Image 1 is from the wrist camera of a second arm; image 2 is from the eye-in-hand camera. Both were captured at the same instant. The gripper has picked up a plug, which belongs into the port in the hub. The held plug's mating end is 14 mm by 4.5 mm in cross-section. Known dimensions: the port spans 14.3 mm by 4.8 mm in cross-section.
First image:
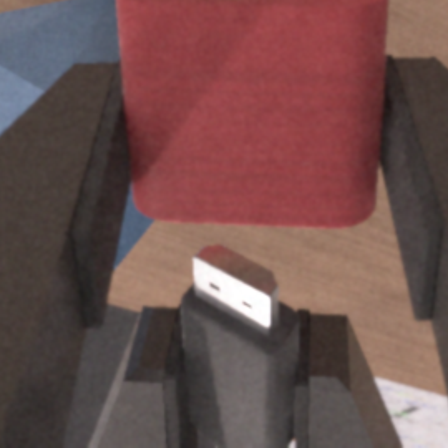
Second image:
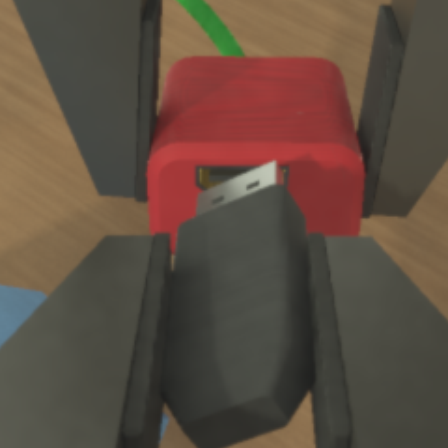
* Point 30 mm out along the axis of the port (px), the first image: [241, 346]
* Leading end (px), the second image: [242, 186]
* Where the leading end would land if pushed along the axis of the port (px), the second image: [243, 160]
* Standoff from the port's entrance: 8 mm
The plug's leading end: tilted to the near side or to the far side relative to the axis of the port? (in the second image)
Near side
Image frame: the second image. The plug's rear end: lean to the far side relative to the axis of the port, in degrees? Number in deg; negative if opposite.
5
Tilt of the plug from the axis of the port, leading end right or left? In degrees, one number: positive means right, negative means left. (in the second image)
1
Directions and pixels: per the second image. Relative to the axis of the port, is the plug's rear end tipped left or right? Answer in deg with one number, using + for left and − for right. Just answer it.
1
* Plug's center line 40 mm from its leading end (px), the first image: [241, 425]
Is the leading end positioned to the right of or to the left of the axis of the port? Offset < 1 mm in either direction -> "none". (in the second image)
none
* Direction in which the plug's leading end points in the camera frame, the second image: [0.00, -0.51, 0.86]
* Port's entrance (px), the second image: [241, 181]
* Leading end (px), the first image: [238, 266]
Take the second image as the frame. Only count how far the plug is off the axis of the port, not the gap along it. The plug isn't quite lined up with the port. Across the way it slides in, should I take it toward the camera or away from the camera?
away
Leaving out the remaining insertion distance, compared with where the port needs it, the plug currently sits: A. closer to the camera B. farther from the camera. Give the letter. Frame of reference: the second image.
A
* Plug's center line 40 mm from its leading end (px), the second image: [236, 386]
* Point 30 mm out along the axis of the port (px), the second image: [240, 296]
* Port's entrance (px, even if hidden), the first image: [238, 205]
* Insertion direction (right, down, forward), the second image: [-0.01, -0.44, 0.90]
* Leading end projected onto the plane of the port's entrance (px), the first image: [237, 224]
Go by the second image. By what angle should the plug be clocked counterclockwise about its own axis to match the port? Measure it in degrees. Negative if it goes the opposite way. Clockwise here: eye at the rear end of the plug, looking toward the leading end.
-29
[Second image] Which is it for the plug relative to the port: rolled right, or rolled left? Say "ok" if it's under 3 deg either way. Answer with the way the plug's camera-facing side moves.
Left
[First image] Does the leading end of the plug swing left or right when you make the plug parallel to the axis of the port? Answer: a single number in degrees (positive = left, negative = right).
0
